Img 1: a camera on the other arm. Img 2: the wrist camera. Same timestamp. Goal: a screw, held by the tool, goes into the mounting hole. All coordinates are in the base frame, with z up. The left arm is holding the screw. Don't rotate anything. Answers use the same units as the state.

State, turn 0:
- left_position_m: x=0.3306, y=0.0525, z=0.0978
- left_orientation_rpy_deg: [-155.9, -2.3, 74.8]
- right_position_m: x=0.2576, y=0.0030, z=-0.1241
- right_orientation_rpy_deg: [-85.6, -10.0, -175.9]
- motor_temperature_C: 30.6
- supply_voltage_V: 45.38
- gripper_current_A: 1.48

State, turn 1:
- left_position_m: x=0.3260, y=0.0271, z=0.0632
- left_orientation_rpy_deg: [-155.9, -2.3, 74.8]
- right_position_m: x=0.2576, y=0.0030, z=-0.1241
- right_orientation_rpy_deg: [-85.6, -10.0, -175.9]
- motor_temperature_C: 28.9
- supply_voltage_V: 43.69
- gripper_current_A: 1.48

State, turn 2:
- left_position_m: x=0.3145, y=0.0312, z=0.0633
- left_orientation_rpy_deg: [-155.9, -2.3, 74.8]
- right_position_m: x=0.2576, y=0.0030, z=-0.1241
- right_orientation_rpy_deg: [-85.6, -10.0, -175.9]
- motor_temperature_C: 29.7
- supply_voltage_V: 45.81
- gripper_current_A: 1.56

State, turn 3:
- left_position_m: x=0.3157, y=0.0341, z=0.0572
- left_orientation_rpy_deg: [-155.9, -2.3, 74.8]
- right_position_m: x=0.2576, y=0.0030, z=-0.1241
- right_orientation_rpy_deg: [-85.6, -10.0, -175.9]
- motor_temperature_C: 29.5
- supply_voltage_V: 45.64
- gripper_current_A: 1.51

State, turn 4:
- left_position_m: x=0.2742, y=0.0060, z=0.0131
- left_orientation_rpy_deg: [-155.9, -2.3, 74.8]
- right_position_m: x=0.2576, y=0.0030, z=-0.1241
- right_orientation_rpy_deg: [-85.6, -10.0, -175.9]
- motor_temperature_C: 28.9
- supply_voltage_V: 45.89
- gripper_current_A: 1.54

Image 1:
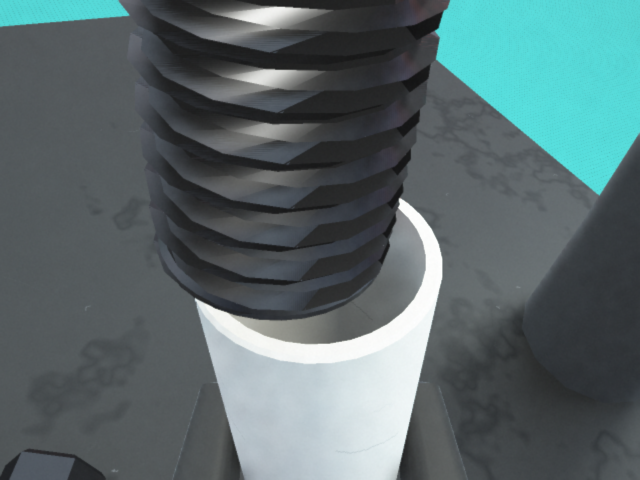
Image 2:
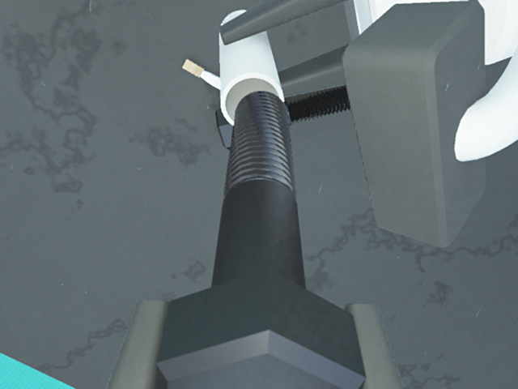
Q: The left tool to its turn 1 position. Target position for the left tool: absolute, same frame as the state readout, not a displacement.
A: x=0.3260, y=0.0271, z=0.0632
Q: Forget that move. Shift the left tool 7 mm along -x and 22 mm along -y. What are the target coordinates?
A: x=0.2672, y=-0.0160, z=0.0131
